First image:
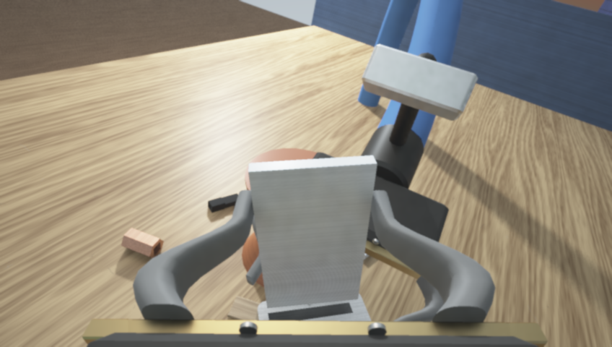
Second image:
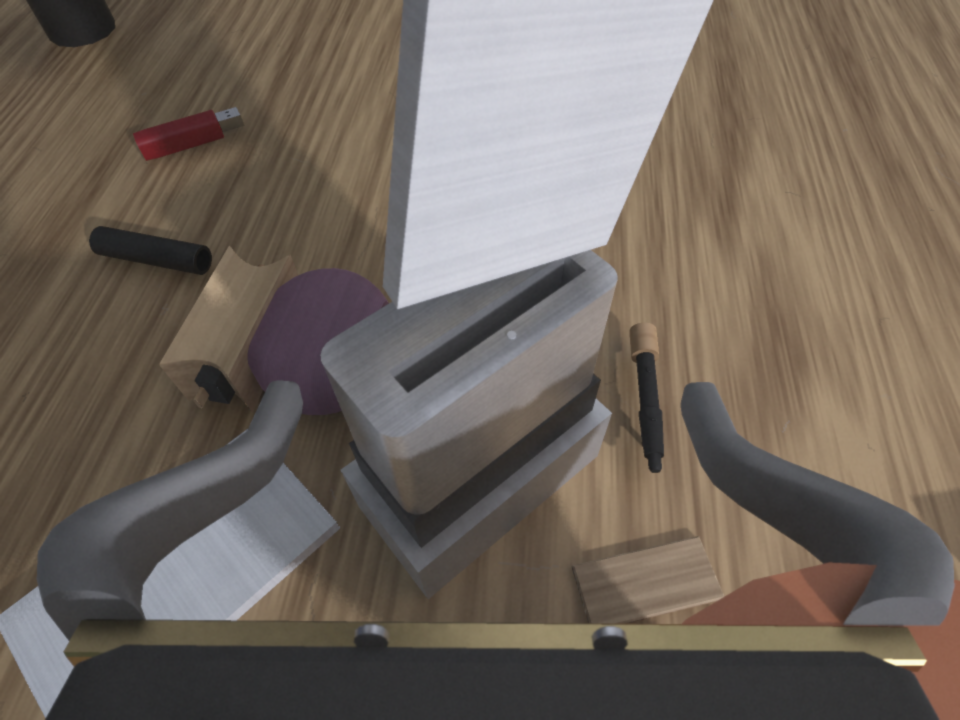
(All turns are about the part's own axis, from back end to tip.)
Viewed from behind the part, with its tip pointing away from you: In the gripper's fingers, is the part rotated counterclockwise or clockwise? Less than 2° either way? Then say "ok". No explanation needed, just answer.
Counterclockwise
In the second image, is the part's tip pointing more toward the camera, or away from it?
Away
